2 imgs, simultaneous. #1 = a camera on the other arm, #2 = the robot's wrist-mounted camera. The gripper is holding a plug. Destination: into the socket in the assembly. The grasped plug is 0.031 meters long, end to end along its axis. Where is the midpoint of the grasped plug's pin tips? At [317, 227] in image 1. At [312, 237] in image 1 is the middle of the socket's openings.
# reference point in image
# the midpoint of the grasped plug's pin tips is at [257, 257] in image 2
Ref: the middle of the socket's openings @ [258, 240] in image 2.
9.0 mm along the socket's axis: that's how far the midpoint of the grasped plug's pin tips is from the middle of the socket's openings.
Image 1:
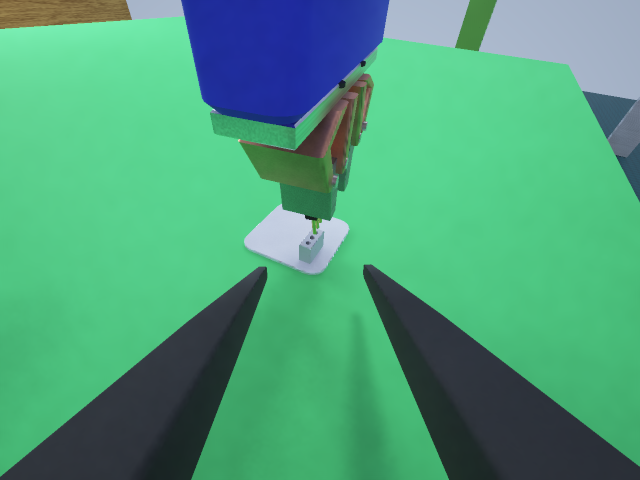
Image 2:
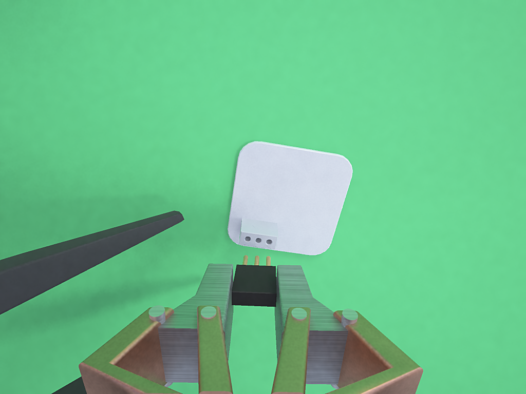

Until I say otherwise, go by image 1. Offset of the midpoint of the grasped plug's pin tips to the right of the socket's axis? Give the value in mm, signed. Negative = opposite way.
2.9
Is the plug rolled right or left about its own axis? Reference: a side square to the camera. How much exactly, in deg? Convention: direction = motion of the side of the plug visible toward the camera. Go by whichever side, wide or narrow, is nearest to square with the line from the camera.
21.8° left
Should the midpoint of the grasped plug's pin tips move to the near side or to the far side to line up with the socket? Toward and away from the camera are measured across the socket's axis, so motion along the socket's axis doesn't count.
far side
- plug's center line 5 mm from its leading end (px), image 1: [316, 220]
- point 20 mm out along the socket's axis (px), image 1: [313, 210]
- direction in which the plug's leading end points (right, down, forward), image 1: [0.07, 0.74, 0.67]
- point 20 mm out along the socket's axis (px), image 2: [258, 267]
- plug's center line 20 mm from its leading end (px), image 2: [255, 282]
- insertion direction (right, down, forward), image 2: [-0.01, -0.43, 0.90]
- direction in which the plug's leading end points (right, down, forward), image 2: [0.02, -0.32, 0.95]
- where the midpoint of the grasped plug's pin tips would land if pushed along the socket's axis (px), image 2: [257, 246]
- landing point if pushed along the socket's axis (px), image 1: [316, 239]
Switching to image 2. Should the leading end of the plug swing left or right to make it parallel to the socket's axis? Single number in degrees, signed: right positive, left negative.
-1.8
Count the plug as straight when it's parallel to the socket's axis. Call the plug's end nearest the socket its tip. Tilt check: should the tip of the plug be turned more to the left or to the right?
left
